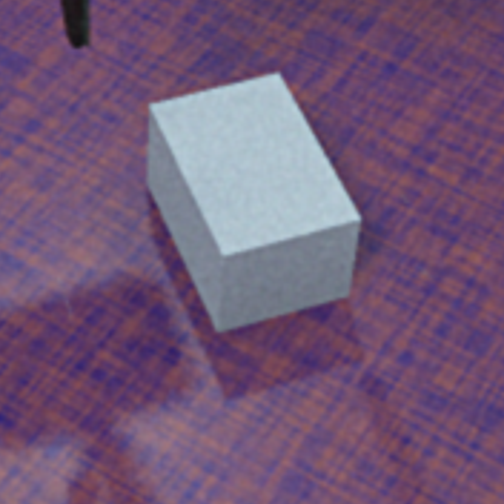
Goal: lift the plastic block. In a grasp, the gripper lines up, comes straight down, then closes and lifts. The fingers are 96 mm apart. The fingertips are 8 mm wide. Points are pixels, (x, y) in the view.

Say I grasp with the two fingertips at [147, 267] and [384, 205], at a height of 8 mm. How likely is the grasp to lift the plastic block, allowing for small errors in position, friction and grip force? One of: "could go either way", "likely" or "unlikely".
likely
